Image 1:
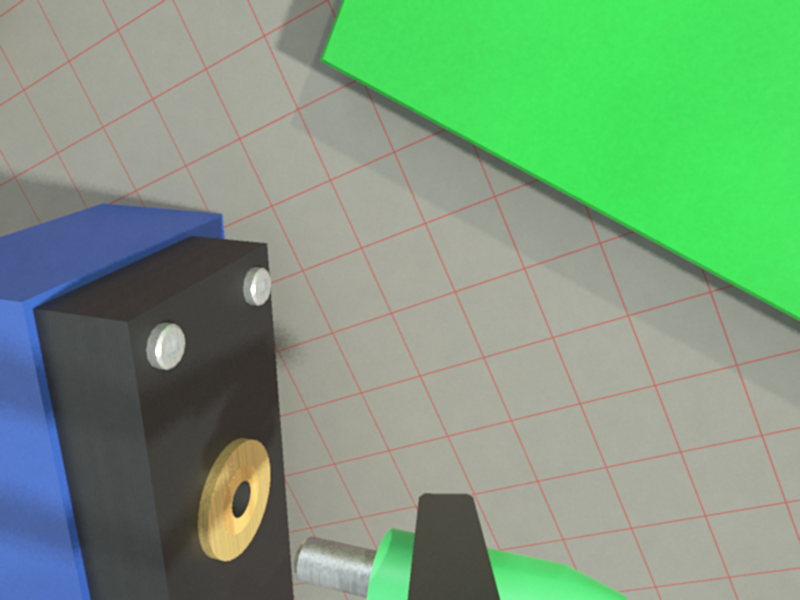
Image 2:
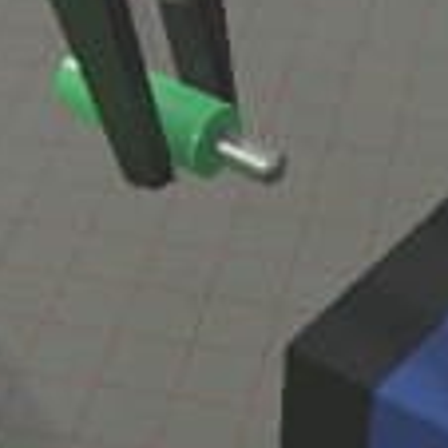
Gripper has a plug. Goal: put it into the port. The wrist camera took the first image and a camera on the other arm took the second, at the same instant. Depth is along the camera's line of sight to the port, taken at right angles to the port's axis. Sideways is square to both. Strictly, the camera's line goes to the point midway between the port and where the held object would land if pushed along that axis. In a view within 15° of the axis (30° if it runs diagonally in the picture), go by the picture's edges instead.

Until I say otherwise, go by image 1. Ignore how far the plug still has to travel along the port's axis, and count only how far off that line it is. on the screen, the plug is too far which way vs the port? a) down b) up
a
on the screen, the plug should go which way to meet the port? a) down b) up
b
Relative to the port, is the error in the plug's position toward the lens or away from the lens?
Toward the lens
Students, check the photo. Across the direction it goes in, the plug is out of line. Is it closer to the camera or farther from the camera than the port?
Closer
